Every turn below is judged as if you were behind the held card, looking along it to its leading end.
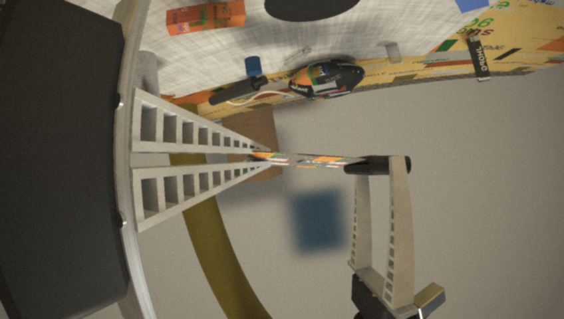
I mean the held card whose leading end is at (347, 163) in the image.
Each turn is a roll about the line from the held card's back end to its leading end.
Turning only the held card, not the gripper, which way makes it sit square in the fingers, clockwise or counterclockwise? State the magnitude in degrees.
Clockwise, 10°
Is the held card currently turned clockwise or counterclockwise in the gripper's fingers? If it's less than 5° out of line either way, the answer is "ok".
Counterclockwise
